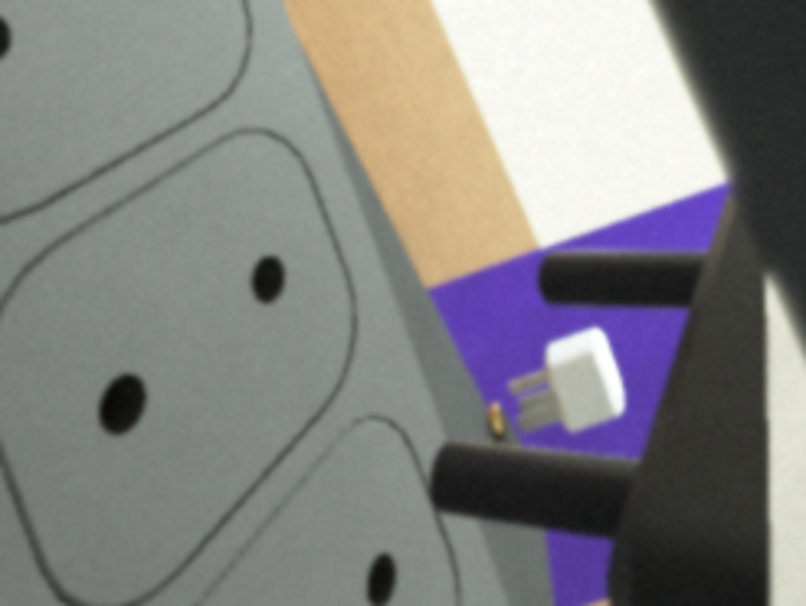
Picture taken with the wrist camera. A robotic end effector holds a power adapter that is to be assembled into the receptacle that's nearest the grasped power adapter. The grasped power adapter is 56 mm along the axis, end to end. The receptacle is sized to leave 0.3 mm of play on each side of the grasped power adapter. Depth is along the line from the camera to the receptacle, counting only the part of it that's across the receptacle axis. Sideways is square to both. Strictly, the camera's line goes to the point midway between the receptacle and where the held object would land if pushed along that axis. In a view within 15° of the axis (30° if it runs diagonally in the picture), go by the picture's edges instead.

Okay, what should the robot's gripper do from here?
Tilt the power adapter's back end 3.4° toward the top of the picture and 2.7° toward the viewer, pivoting on its tip. Twist it 8.5° clockwise, as seen from its back end. Shift the power adapter 3.1 mm toward the top of the picture. Then push it straight in.
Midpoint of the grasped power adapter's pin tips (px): (500,365)
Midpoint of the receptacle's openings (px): (202,335)
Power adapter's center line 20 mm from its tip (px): (743,380)
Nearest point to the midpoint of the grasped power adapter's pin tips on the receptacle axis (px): (497,321)
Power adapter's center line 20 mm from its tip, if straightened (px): (736,361)
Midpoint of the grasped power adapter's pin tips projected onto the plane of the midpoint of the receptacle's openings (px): (200,371)
